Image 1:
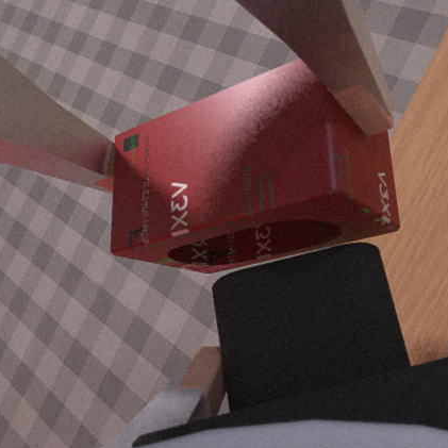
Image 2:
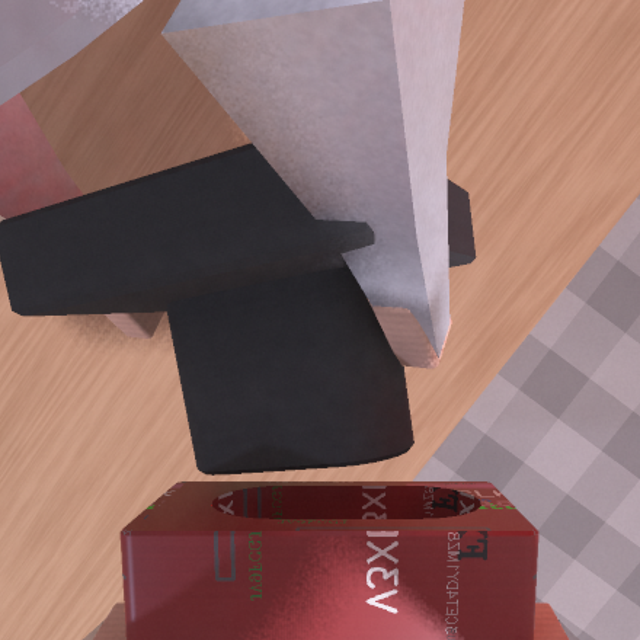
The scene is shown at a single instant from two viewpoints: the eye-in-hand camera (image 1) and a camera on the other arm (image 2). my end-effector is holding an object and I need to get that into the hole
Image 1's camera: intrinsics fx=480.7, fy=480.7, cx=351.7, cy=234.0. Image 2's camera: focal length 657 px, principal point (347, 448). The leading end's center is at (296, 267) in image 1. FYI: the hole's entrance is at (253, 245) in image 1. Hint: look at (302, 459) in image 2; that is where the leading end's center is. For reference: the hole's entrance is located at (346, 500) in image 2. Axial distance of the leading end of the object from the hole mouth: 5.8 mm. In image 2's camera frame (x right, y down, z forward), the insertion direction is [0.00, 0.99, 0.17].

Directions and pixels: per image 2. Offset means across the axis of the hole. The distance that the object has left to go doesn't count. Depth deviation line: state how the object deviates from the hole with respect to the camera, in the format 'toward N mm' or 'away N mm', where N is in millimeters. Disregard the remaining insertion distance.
away 6.5 mm
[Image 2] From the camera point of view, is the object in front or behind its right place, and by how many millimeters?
Behind, 6.5 mm
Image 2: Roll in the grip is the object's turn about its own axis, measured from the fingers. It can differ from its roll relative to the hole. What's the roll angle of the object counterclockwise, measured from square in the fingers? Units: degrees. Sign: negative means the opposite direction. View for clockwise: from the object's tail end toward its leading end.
4
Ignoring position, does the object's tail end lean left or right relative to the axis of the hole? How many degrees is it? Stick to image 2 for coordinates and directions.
Left, 9°
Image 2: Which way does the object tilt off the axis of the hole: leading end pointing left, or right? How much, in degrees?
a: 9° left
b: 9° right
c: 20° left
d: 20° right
b
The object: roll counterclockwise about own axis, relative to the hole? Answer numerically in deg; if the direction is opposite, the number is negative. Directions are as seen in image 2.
-23
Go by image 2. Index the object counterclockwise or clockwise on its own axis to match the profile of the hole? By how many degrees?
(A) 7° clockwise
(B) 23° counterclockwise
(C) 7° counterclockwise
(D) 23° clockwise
B
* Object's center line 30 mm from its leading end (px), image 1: (323, 395)
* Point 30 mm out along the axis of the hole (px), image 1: (258, 376)
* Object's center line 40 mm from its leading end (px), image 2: (263, 225)
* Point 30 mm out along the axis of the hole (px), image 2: (346, 318)
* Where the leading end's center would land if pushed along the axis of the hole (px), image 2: (303, 491)
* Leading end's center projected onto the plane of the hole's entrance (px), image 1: (294, 243)
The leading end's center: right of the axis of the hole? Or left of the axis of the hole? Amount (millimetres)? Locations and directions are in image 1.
Right, 9.9 mm
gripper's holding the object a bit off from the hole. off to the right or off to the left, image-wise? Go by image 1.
to the right
